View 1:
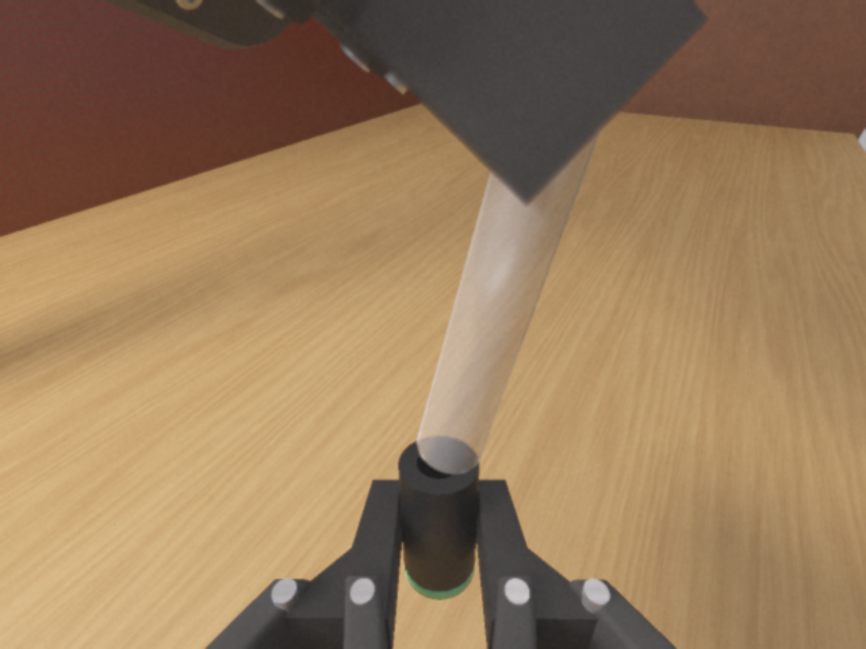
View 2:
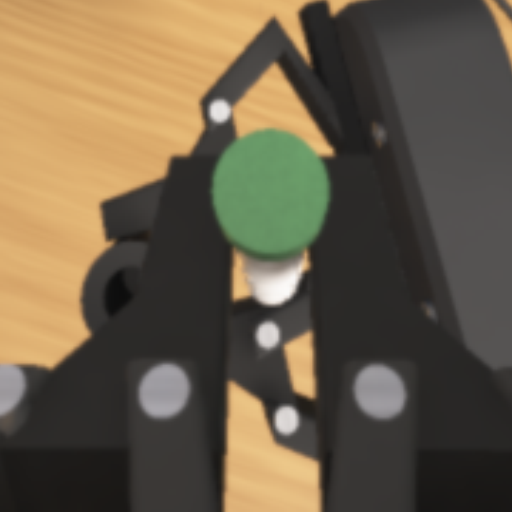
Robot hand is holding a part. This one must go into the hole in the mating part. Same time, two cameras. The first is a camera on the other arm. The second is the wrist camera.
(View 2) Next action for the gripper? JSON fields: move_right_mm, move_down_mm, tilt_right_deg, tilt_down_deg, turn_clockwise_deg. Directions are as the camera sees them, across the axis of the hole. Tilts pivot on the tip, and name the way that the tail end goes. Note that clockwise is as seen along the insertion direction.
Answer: {"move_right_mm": -26.6, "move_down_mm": 7.8, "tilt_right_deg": 2, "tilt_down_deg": 14, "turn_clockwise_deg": 0}
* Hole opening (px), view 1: (438, 462)
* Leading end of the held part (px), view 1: (447, 451)
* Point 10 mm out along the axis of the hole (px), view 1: (438, 428)
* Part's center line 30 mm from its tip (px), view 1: (510, 255)
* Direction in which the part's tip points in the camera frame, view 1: [-0.23, 0.89, 0.40]
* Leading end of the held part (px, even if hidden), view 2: (271, 272)
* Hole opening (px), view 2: (130, 296)
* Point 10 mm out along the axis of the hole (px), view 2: (123, 306)
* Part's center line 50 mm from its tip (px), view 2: (270, 223)
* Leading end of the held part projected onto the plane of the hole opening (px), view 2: (265, 251)
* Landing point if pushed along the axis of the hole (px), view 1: (446, 575)

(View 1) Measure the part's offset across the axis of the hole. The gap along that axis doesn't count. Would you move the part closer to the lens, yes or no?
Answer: No
